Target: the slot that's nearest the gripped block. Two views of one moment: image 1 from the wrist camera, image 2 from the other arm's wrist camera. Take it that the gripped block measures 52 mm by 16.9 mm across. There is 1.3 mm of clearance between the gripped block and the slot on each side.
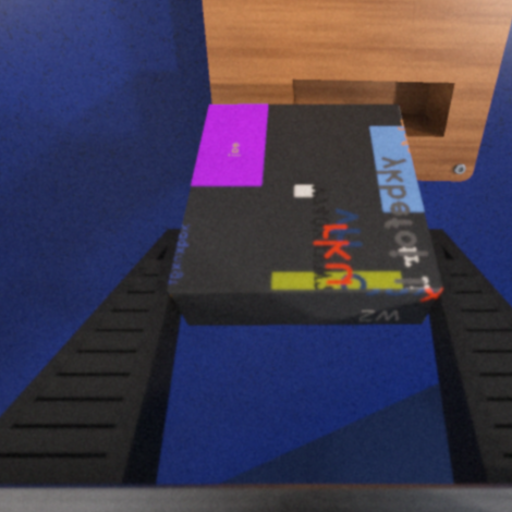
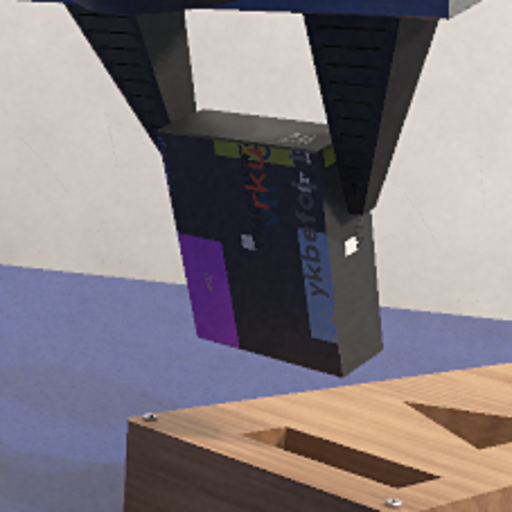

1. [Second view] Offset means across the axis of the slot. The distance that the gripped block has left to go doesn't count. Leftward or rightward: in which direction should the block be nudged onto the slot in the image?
Rightward
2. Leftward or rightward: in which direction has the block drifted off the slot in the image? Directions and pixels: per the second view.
Leftward
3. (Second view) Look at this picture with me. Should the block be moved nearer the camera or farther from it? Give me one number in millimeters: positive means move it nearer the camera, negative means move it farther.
+16.5 mm
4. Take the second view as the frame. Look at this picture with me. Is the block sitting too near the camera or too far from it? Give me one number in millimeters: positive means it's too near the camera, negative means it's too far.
-16.5 mm
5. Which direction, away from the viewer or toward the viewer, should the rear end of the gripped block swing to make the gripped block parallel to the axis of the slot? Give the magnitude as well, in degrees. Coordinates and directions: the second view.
away, 17°
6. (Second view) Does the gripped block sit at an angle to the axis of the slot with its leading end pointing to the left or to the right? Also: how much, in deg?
right, 12°
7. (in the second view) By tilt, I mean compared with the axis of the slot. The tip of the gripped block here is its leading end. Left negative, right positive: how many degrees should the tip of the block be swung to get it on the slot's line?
-12°
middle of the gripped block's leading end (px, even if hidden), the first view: (304, 126)
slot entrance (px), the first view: (371, 109)
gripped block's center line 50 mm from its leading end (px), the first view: (305, 281)
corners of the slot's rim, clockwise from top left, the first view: (292, 79), (455, 82), (444, 137), (292, 134)
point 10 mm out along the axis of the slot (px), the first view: (375, 118)
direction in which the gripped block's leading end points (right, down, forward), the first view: [-0.01, -0.77, 0.63]
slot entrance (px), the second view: (337, 455)
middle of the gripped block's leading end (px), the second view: (287, 344)
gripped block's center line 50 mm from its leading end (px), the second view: (260, 155)
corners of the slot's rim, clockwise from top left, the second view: (238, 434), (286, 426), (443, 477), (397, 489)
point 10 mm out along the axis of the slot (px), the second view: (342, 418)
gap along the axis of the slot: 24.3 mm
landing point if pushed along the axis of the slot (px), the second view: (278, 433)
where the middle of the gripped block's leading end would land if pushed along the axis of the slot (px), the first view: (304, 101)
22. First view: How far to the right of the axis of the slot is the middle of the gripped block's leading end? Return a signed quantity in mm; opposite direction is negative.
-21.8
